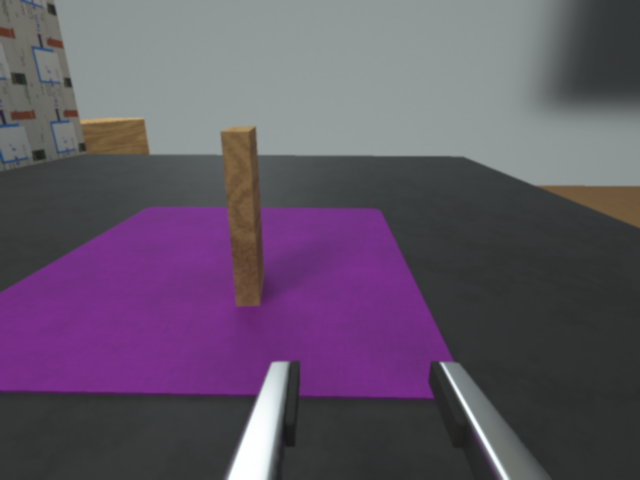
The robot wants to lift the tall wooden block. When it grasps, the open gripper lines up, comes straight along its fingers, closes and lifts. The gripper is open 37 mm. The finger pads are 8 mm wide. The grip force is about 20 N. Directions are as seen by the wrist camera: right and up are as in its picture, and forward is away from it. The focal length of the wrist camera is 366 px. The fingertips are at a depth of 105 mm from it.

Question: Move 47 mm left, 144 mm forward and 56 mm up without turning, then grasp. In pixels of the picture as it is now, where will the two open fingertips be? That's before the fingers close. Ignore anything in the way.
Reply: (242, 212) and (296, 212)

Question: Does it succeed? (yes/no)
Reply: no

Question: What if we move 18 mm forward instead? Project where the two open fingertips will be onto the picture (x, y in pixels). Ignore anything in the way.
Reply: (302, 351) and (412, 351)

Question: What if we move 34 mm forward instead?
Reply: (304, 338) and (402, 338)

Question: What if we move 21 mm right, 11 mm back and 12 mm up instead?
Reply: (377, 337) and (521, 338)

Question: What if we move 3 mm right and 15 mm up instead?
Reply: (309, 316) and (438, 317)

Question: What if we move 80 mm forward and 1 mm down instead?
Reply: (308, 316) and (381, 317)

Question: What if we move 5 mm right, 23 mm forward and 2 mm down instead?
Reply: (316, 352) and (422, 353)

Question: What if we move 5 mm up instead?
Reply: (299, 354) and (428, 355)

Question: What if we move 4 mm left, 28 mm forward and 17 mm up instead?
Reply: (292, 295) and (393, 296)
